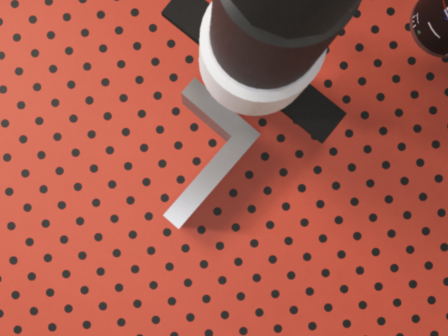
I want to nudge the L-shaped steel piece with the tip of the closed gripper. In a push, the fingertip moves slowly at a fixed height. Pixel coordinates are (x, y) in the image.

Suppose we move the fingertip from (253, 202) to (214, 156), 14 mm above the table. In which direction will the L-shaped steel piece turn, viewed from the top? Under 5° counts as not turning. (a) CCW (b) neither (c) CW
b
